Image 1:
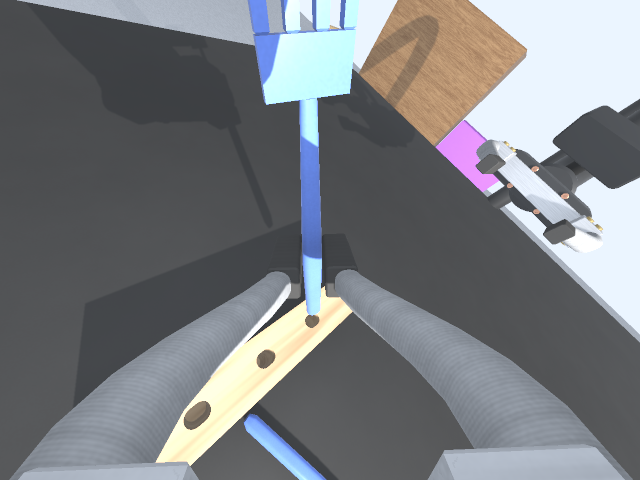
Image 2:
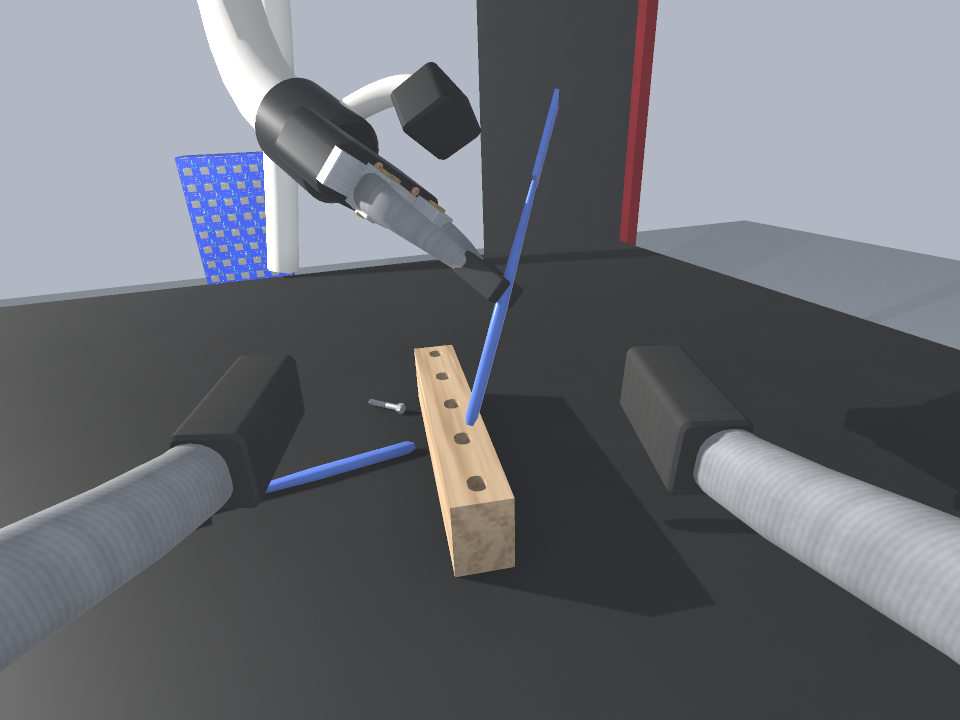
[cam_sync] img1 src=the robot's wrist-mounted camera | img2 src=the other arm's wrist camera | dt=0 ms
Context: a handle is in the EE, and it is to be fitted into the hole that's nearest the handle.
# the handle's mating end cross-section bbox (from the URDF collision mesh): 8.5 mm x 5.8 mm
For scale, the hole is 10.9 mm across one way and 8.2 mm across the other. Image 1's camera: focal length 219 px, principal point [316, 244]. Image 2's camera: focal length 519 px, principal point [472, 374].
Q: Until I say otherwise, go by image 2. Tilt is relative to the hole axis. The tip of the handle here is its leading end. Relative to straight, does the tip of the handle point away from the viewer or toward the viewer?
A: toward
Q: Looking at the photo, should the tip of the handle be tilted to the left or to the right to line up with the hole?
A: To the right.
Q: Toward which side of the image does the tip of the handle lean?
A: Left
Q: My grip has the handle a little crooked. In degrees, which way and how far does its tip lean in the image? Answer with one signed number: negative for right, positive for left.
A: 17.7°
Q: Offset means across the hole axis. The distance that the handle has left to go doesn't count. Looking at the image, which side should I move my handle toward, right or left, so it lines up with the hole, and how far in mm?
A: Left, 3.8 mm
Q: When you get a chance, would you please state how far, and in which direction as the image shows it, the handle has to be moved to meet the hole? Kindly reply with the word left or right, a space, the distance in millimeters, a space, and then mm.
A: left 3.8 mm
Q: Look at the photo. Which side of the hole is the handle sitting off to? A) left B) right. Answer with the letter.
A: B
